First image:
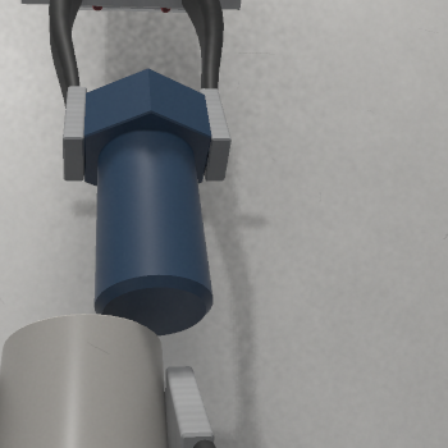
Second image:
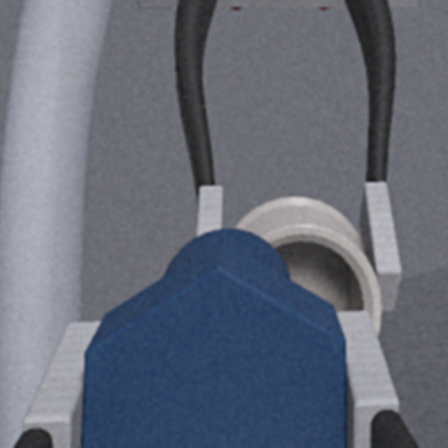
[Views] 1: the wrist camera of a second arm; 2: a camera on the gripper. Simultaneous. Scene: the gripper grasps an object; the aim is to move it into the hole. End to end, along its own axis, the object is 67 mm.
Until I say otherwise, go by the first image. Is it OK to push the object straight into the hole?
Not yet. Move the object 1.74 cm to the left and 0.50 cm away from the viewer. Then push it straight in.
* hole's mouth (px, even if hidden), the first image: [83, 350]
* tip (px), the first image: [154, 313]
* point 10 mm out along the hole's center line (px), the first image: [84, 309]
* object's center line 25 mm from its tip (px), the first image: [149, 225]
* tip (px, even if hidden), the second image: [226, 295]
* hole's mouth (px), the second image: [301, 311]
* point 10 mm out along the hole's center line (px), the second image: [304, 325]
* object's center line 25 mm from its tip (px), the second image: [223, 333]
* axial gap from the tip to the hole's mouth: 0.61 cm
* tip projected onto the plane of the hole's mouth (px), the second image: [226, 288]
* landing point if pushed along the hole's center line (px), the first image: [155, 338]
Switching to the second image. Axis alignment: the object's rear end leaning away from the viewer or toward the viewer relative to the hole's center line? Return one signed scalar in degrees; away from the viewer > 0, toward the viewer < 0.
0
